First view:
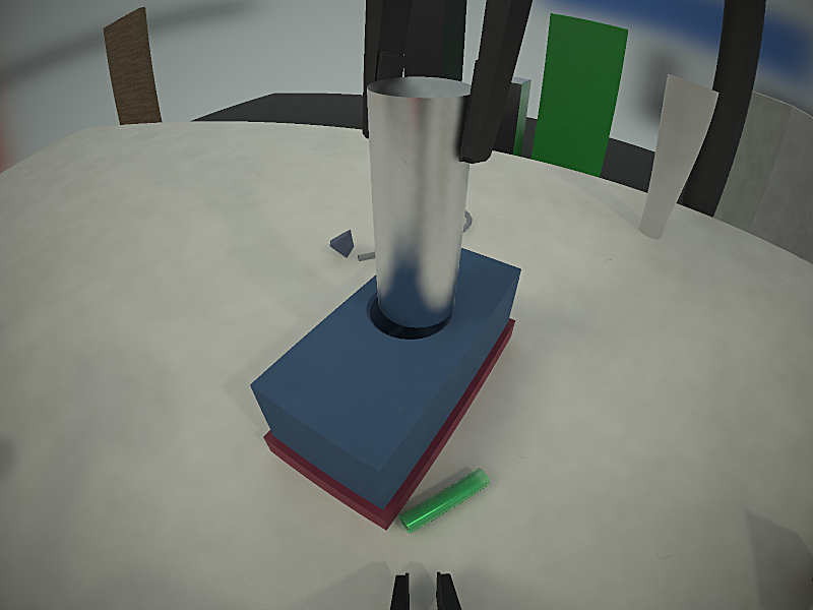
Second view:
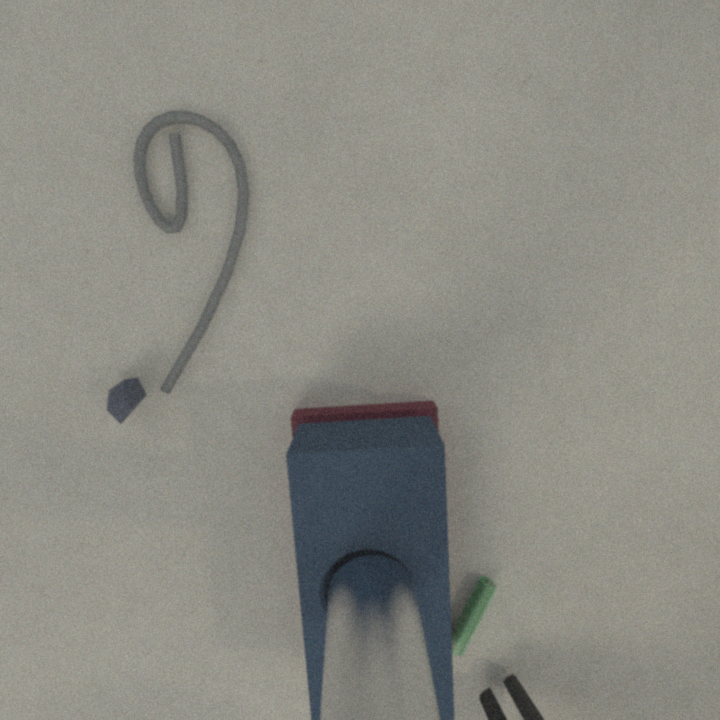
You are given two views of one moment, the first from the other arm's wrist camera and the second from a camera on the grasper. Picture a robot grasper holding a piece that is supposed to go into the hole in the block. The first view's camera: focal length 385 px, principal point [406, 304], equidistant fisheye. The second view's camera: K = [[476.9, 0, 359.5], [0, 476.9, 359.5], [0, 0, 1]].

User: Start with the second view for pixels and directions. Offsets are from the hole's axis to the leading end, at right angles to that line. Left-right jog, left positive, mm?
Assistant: 1.5 mm
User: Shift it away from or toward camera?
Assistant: Away
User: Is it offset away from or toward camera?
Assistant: Toward
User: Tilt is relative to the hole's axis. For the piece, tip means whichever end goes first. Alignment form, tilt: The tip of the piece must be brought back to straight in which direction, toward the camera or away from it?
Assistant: The tip must be brought back 3° away from the camera.
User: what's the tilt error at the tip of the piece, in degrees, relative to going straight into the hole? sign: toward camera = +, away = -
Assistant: +3°
